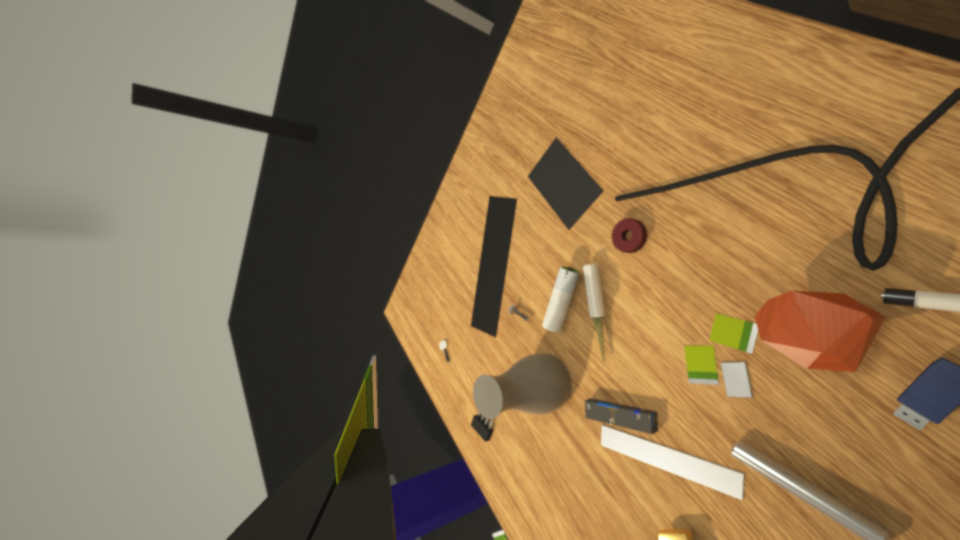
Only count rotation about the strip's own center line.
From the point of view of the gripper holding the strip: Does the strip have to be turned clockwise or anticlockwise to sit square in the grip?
Anticlockwise
